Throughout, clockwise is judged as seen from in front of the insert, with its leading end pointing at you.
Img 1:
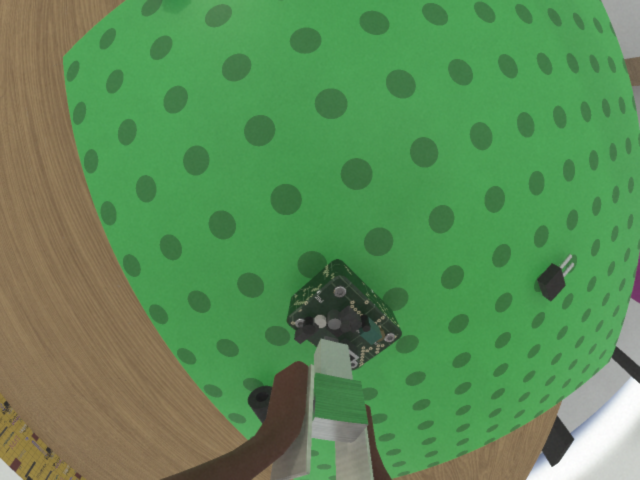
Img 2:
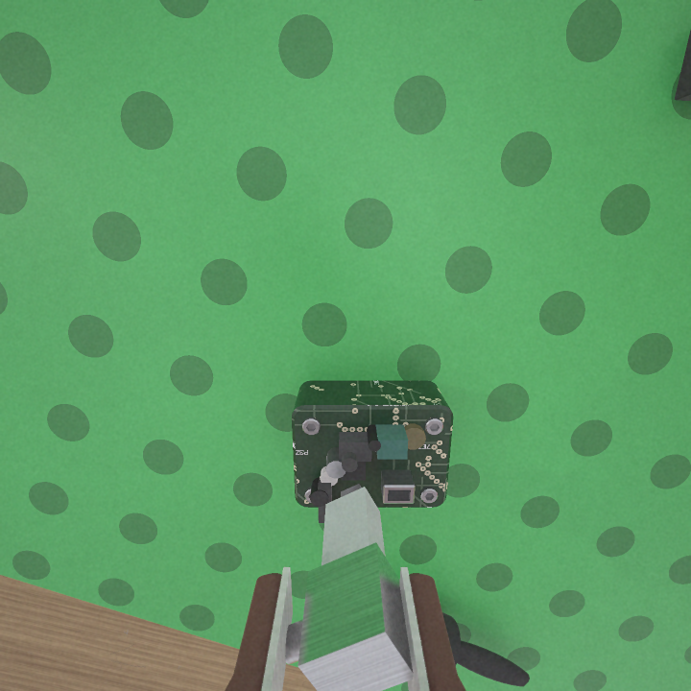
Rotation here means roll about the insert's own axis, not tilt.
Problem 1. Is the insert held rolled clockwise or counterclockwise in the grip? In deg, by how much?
clockwise, 28°
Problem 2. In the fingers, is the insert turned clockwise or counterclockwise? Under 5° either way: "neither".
clockwise
